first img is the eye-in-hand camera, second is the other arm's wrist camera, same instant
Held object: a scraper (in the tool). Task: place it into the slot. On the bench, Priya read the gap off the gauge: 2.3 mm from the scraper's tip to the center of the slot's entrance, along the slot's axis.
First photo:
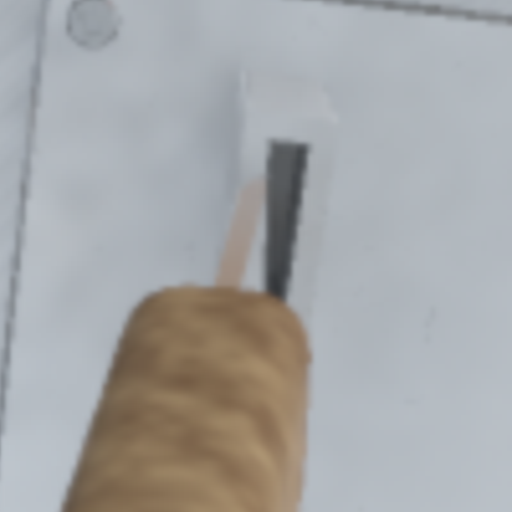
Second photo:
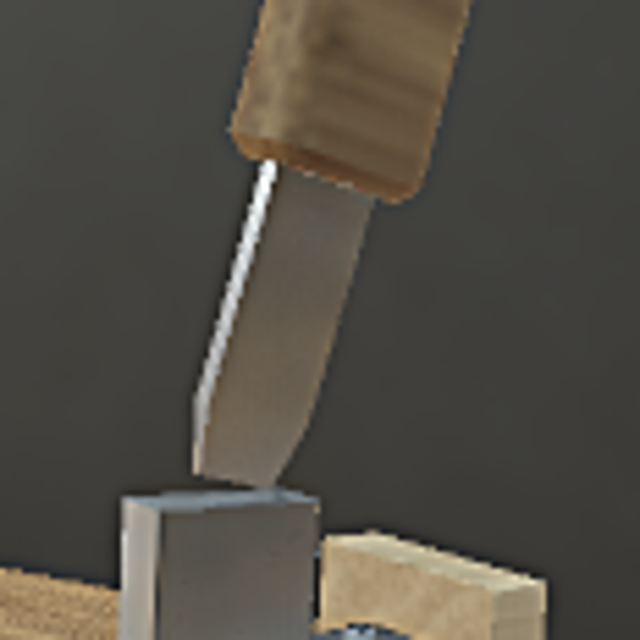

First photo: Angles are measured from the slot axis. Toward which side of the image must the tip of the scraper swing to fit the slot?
Left
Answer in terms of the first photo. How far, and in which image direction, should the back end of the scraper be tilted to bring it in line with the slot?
6.6° to the right
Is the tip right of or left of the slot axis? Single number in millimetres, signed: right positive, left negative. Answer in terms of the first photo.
-1.7
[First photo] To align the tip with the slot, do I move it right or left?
right
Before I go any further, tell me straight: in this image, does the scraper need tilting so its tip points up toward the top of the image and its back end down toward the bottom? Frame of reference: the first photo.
No
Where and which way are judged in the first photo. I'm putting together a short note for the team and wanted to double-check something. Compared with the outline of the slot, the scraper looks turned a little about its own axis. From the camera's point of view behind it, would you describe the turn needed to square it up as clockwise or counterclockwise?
Clockwise
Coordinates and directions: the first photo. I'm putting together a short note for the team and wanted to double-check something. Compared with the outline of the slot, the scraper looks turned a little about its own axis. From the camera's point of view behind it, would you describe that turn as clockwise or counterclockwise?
Counterclockwise
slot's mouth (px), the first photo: (277, 228)
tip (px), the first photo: (259, 231)
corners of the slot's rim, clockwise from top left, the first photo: (269, 139), (309, 144), (284, 316), (245, 311)
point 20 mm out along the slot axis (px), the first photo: (284, 270)
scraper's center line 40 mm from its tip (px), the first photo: (207, 435)
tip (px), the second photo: (232, 480)
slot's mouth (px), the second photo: (222, 499)
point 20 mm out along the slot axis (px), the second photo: (230, 317)
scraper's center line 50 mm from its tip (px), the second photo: (359, 37)
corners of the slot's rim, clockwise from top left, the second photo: (151, 500), (273, 492), (291, 498), (168, 506)
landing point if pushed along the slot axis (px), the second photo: (231, 502)
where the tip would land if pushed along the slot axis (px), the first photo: (258, 227)
